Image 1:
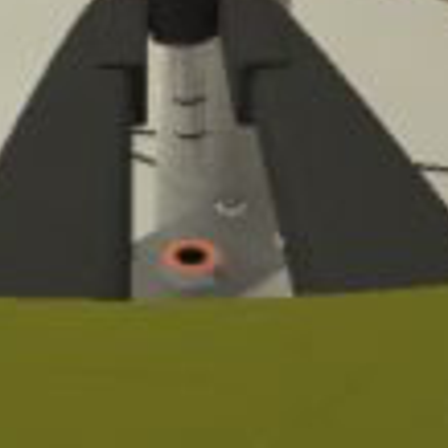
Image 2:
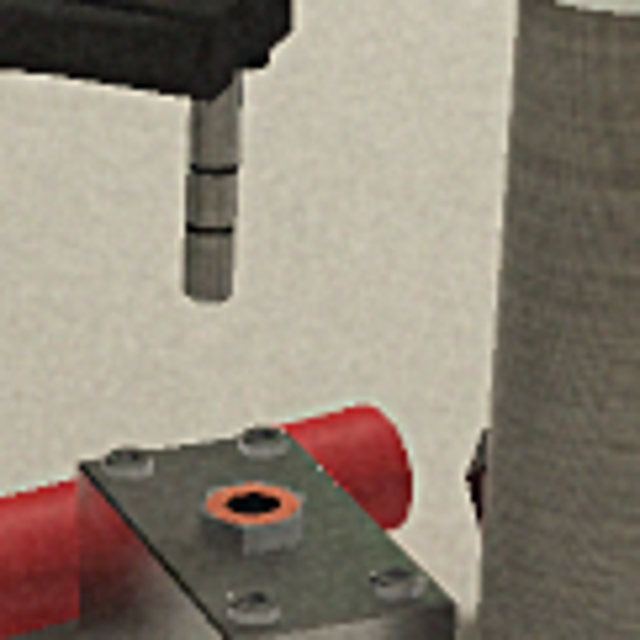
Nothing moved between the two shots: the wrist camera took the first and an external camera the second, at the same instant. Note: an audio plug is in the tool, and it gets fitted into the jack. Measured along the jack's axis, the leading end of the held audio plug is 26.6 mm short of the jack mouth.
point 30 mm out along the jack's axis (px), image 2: (250, 279)
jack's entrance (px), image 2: (252, 504)
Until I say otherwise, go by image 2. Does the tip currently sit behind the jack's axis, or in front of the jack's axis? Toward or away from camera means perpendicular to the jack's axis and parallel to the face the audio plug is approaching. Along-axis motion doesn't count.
behind
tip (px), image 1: (194, 170)
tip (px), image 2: (206, 299)
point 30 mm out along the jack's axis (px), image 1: (194, 139)
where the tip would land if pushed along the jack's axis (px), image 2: (209, 496)
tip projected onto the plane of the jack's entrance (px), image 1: (191, 273)
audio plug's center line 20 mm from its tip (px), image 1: (187, 81)
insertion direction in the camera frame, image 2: [0.00, 0.87, 0.48]
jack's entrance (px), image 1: (191, 256)
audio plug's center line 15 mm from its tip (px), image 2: (212, 180)
